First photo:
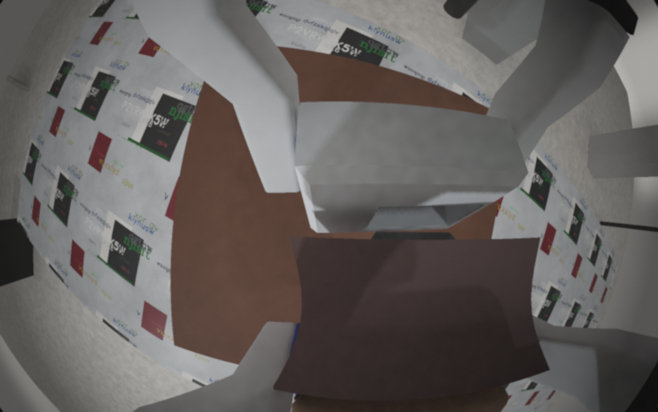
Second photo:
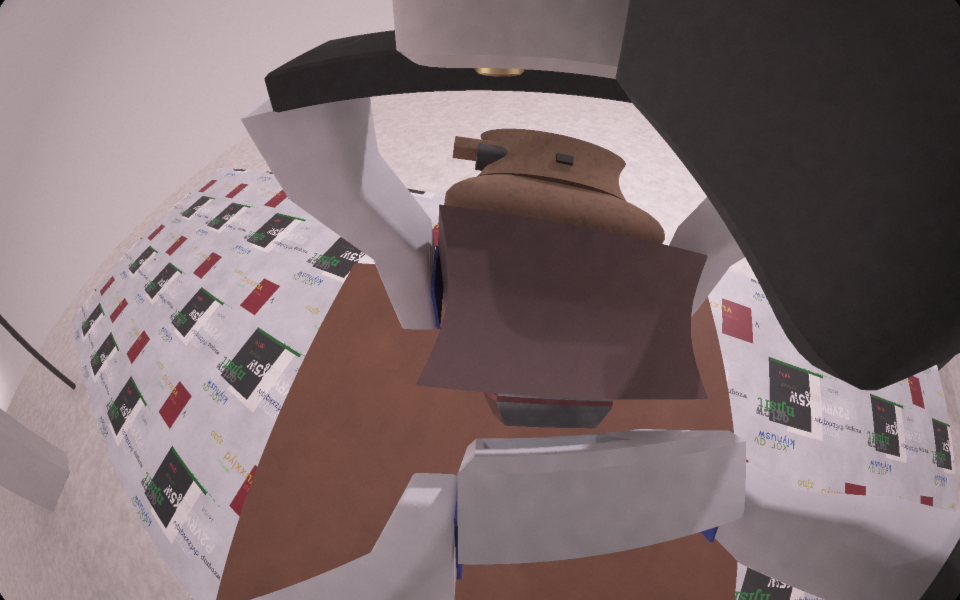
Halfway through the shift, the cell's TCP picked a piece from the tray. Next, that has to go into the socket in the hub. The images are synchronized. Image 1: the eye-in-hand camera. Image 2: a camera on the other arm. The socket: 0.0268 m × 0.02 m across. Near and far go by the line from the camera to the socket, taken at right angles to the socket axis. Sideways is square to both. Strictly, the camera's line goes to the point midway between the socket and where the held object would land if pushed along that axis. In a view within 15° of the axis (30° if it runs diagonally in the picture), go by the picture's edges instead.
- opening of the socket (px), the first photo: x=421, y=218
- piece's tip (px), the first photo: x=408, y=241
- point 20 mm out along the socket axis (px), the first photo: x=428, y=295
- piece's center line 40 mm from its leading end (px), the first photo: x=405, y=376
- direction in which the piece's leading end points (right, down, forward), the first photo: [0.08, -0.89, 0.45]
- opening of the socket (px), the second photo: x=549, y=441
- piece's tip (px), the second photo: x=541, y=421
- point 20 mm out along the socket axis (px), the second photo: x=546, y=347
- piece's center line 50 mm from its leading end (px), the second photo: x=555, y=223
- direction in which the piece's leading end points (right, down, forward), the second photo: [-0.10, 0.98, -0.18]
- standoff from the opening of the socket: 3.9 mm
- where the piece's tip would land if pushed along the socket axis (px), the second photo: x=542, y=438
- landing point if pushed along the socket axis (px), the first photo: x=407, y=228

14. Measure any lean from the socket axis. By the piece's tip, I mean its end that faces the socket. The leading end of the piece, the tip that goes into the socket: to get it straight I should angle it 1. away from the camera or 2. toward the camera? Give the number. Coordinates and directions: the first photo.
2

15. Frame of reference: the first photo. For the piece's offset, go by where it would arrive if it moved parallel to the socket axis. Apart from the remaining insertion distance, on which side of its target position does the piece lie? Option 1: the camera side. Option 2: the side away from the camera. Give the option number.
2

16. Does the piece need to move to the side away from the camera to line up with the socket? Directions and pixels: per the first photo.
No

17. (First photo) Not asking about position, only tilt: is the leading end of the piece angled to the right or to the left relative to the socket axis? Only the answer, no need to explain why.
right

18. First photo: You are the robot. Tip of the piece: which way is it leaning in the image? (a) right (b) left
a

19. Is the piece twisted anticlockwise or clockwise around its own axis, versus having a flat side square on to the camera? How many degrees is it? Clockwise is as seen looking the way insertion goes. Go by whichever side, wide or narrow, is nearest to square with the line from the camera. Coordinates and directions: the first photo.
clockwise, 12°

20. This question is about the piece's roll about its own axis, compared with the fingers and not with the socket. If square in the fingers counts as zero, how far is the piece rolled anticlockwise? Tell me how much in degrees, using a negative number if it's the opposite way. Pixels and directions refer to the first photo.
7

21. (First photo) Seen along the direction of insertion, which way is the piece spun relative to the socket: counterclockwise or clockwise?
It's spun counterclockwise.

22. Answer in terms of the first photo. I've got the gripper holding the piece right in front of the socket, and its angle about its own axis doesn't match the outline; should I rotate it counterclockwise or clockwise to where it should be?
Rotate it 7° clockwise.

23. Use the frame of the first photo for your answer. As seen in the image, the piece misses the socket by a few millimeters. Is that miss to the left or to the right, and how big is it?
To the left, 4.5 mm

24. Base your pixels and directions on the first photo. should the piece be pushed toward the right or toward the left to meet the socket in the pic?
toward the right
